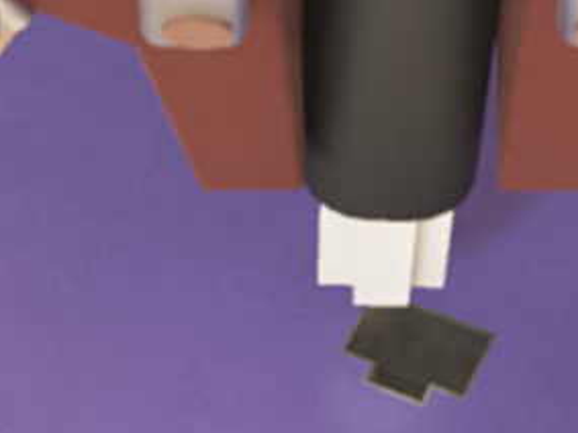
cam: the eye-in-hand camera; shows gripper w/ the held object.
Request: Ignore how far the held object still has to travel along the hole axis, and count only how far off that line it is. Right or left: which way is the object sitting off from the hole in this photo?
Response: left
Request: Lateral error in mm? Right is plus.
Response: -3.8 mm
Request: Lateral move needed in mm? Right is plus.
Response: 3.8 mm
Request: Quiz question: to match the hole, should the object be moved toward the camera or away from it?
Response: Toward it
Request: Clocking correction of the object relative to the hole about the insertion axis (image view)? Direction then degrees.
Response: CW 24 deg
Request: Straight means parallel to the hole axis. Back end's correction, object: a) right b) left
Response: b
